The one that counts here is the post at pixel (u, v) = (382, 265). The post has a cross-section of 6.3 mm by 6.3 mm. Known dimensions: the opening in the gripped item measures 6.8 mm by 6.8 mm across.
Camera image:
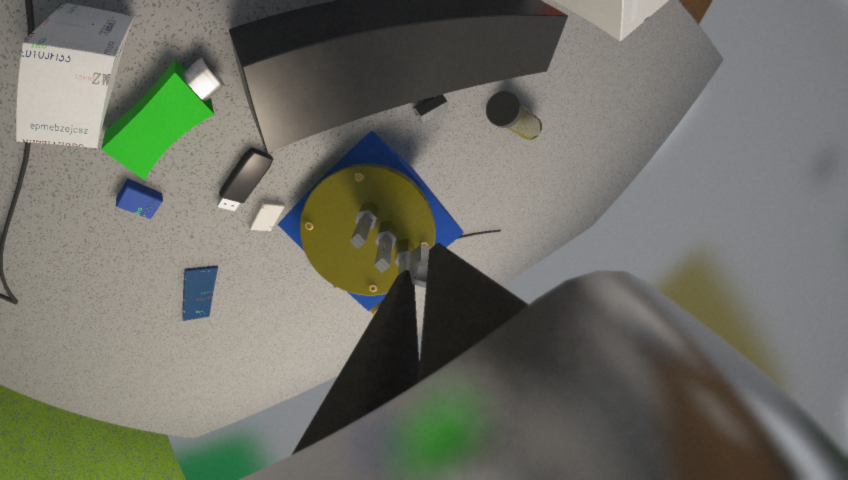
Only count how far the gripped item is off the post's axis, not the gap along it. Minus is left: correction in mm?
-21.8 mm

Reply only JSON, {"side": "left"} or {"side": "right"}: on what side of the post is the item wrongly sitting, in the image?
{"side": "right"}

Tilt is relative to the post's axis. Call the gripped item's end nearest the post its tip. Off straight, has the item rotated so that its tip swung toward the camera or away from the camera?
Away from the camera

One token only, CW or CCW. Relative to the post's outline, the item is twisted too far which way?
CCW

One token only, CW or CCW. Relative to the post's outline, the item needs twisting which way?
CW

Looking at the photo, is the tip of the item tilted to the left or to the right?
To the right.

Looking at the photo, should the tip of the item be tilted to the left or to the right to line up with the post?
To the left.

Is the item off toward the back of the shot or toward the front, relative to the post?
Toward the front

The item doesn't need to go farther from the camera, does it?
Yes, it does.

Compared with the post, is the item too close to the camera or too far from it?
Too close
